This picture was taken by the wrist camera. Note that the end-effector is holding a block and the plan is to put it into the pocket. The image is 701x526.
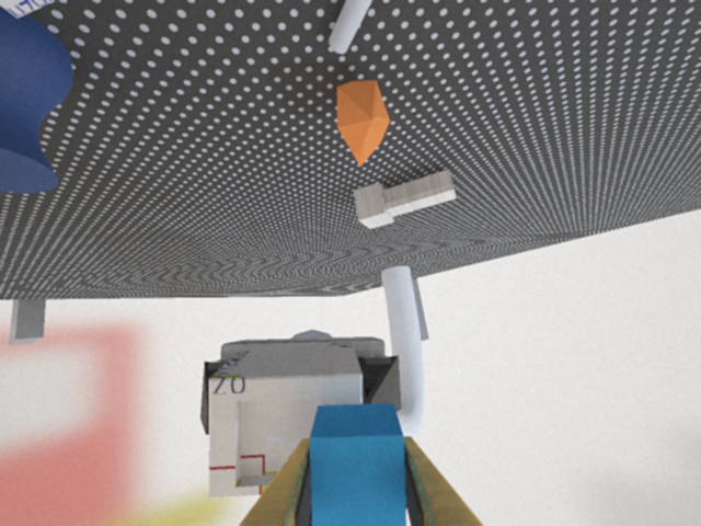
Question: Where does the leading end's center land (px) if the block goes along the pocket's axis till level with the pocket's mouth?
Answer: (356, 438)

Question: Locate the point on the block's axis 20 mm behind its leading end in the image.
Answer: (357, 476)

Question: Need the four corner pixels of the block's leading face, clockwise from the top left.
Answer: (317, 405), (393, 402), (396, 479), (320, 482)

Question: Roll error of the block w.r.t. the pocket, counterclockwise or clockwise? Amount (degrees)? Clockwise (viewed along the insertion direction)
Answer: Counterclockwise, 1.5°

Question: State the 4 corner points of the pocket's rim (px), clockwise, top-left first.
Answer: (235, 401), (320, 398), (320, 482), (235, 487)

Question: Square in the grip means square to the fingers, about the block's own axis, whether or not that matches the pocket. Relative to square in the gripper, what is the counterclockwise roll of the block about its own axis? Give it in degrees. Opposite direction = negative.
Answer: 0.5

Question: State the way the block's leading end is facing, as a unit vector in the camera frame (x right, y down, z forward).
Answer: [0.01, 0.02, 1.00]

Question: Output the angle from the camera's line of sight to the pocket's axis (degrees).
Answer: 30.4°

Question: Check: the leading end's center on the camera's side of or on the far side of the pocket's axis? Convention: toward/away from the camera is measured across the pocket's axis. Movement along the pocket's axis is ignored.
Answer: Camera's side

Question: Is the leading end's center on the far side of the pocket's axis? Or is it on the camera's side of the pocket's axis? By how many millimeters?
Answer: Camera's side, 2.0 mm

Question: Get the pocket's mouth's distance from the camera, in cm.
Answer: 14.7 cm

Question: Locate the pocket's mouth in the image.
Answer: (278, 442)

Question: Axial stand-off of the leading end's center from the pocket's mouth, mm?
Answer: 3.0 mm

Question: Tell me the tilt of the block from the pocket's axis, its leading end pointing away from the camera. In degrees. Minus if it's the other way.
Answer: -0.3
